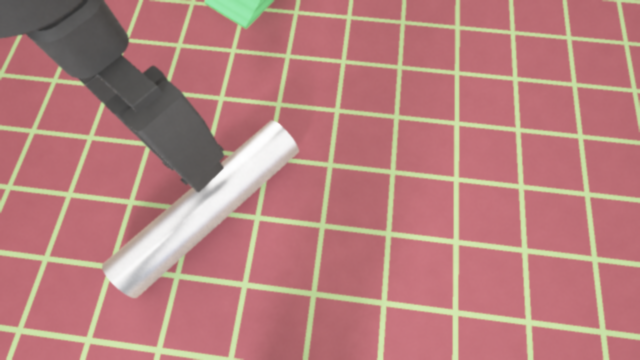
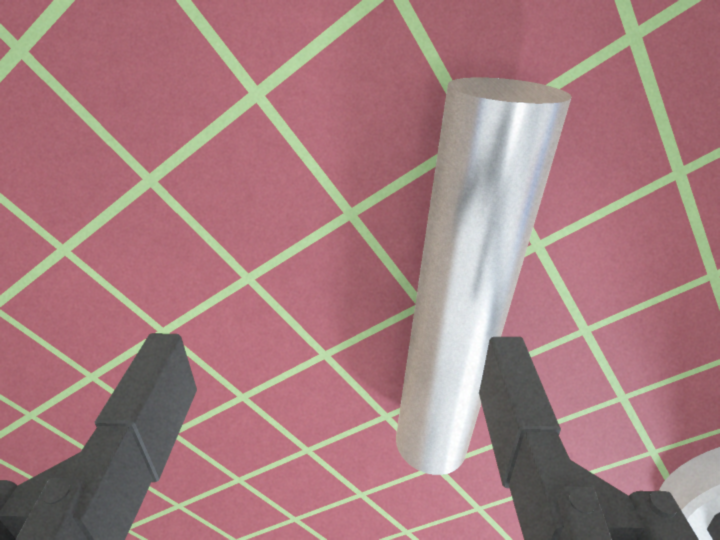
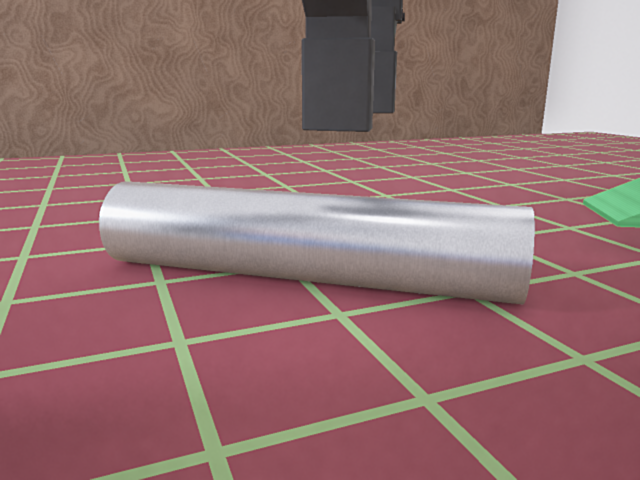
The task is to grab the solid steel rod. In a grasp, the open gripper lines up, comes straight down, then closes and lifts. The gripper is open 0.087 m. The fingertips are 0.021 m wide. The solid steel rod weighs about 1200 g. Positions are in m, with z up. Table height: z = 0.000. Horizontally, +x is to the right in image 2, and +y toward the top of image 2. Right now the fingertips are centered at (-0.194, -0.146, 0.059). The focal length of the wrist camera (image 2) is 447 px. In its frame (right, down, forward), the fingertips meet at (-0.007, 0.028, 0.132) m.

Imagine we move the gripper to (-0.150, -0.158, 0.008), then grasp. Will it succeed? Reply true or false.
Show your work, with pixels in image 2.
Open fingertips: (348, 295) and (564, 296)
Their height above the table: 0.008 m
Way in: clear.
The fingers overlap it by 0.026 m from their tips.
Width at the pads: 0.035 m
Once gripped, the pads press on it head-on.
Weight: about 1200 g
Center of mass: (459, 310), 0.001 m horizontally from the middle of where it's gripped
The pads can hold that.
Answer: true
